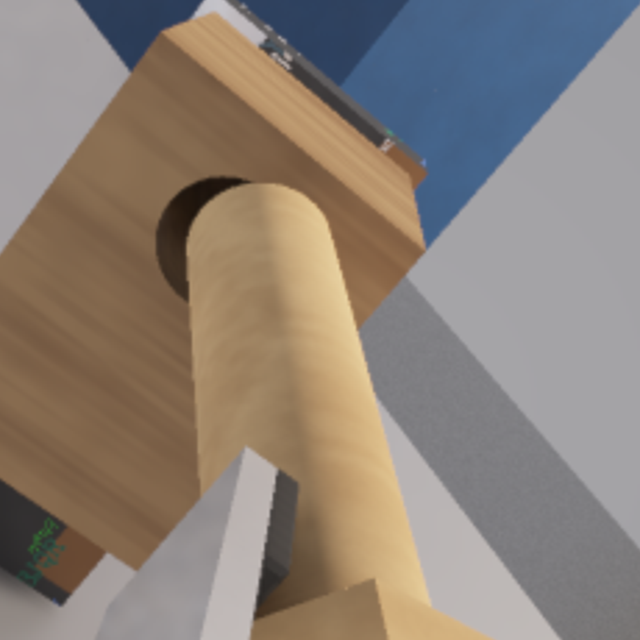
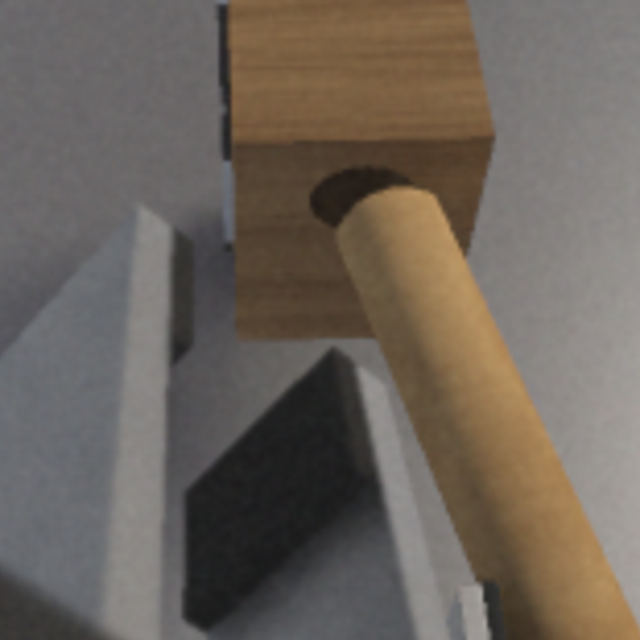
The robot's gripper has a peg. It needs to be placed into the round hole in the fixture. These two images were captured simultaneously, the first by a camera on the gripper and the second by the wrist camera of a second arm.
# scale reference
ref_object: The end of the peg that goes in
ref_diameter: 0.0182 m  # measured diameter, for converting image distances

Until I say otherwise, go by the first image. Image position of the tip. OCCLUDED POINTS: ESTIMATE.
(258,242)
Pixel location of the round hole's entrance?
(226,247)
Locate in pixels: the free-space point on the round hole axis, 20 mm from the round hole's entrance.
(207,288)
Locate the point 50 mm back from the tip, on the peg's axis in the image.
(300,497)
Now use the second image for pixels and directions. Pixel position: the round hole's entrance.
(362,199)
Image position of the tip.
(382,211)
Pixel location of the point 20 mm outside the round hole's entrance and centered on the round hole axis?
(373,296)
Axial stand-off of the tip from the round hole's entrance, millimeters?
6 mm
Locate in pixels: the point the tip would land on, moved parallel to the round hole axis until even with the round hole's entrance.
(378,182)
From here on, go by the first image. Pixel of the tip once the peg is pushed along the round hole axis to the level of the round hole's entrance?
(262,231)
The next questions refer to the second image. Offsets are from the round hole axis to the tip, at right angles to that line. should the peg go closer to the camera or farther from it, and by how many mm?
farther from the camera, 4 mm
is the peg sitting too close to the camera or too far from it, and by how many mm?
too close to the camera, 4 mm
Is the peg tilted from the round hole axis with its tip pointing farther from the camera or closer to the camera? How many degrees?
closer, 8 degrees
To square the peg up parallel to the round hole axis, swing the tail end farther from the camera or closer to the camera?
closer
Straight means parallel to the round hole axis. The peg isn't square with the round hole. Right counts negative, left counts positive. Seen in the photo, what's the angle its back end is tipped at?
-15°
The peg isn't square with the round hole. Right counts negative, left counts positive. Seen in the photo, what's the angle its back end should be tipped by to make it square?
15°
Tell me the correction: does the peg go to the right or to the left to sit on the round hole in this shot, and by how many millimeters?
To the left, 3 millimeters
